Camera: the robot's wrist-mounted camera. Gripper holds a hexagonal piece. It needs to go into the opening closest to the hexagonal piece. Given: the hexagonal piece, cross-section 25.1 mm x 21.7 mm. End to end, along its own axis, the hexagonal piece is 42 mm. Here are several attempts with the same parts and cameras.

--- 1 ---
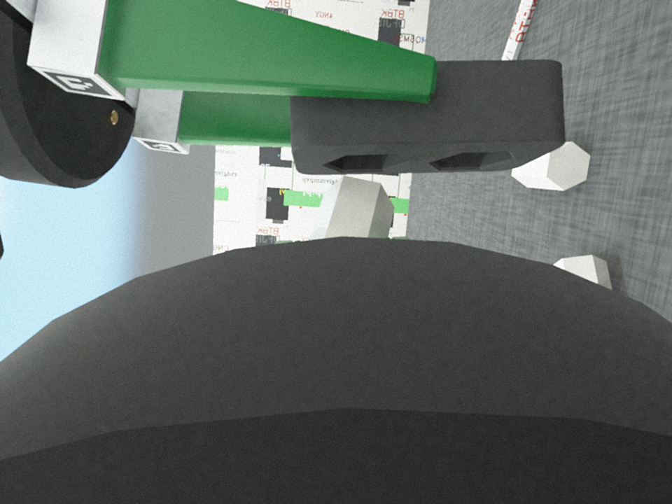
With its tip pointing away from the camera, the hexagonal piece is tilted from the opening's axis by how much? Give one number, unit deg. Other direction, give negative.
33
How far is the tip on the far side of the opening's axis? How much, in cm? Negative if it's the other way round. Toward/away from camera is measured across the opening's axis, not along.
0.1
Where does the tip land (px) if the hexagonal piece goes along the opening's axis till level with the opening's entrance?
(358, 165)

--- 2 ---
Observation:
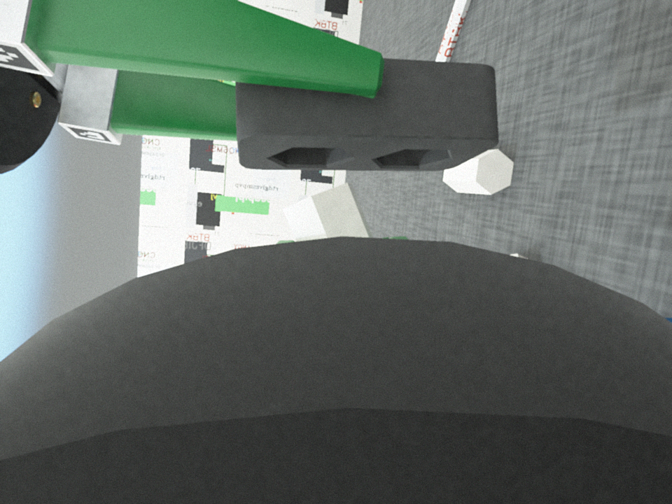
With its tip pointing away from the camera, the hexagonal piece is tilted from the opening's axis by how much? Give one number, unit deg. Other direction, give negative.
-6
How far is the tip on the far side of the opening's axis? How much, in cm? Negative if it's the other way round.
-1.1
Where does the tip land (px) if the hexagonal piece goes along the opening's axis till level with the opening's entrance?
(316, 149)

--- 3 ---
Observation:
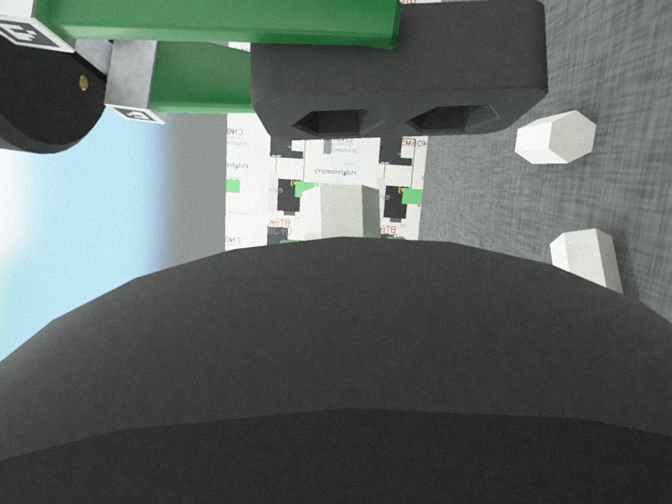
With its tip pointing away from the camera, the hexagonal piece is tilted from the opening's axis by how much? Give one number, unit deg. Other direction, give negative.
0
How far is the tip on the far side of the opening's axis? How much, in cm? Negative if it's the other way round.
0.0
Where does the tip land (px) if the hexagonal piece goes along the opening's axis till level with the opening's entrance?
(338, 124)

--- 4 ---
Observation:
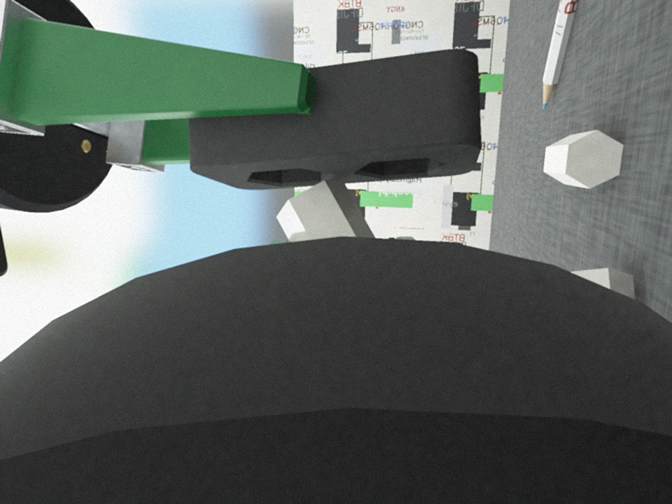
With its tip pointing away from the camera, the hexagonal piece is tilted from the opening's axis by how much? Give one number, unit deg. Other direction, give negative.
9
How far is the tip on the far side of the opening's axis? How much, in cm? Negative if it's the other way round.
-0.1
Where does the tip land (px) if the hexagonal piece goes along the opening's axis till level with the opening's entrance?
(309, 177)
